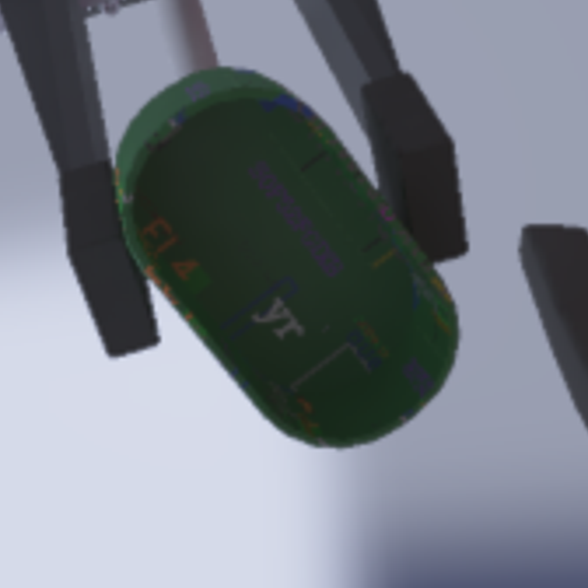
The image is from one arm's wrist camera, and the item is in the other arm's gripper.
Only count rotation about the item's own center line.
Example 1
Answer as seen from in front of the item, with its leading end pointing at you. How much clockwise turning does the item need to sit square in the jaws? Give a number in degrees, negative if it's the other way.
21

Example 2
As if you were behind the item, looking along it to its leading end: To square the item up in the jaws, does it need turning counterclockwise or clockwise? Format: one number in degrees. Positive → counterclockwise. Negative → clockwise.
21

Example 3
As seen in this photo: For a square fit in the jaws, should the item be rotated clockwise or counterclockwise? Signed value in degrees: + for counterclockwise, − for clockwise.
-21
